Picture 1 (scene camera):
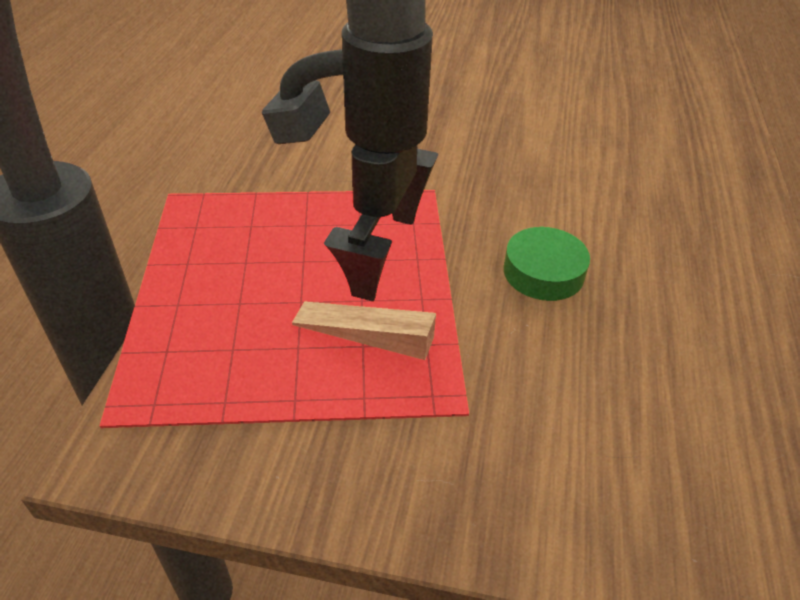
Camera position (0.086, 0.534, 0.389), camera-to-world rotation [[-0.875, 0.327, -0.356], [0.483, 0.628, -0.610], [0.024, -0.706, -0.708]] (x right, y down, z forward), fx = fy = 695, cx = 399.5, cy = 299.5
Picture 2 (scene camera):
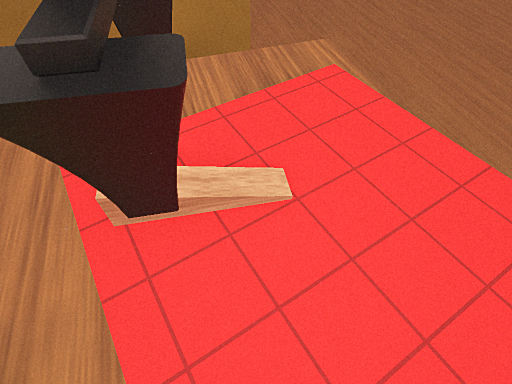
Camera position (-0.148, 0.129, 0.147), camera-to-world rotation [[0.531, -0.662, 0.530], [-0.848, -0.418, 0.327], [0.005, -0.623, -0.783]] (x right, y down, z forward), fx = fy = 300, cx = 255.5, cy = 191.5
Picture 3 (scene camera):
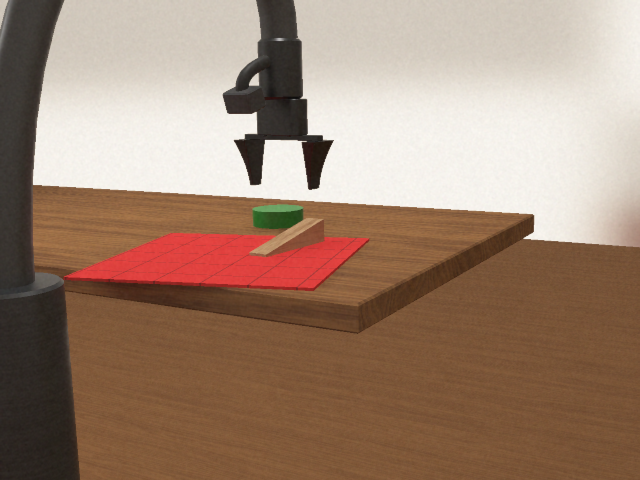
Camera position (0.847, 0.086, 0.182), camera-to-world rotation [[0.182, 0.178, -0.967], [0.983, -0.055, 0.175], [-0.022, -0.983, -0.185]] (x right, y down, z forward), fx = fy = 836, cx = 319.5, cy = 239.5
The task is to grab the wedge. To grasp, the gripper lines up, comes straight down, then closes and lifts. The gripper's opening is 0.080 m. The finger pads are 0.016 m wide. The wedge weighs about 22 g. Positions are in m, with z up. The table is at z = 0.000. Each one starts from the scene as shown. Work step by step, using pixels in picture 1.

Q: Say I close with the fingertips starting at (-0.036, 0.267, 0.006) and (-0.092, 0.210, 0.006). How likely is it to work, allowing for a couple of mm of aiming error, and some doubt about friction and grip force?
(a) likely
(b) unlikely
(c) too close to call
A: Open fingertips: (353, 391) and (386, 311)
Their height above the table: 0.006 m
Way in: clear.
The fingers overlap it by 0.013 m from their tips.
Width at the pads: 0.023 m
Once gripped, the pads press on it head-on.
Weight: about 22 g
Center of mass: (380, 327), 0.001 m horizontally from the middle of where it's gripped
The pads can hold that.
Answer: a

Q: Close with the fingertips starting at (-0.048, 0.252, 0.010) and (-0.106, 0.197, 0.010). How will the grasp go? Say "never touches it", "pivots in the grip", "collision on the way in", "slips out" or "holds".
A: Open fingertips: (358, 365) and (395, 290)
Their height above the table: 0.010 m
Way in: clear.
The fingers overlap it by 0.009 m from their tips.
Width at the pads: 0.023 m
Once gripped, the pads press on it head-on.
Weight: about 22 g
Center of mass: (380, 327), 0.002 m horizontally from the middle of where it's gripped
The pads can hold that.
Answer: holds

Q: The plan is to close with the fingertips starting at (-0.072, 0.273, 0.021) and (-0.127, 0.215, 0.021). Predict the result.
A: Open fingertips: (404, 364) and (429, 286)
Their height above the table: 0.021 m
Way in: clear.
The fingers overlap it by 0.005 m from their tips.
Width at the pads: 0.023 m
Once gripped, the pads press on it head-on.
Weight: about 22 g
Center of mass: (380, 327), 0.028 m horizontally from the middle of where it's gripped
The pads can hold that.
Answer: It's held firmly, and lifts cleanly.
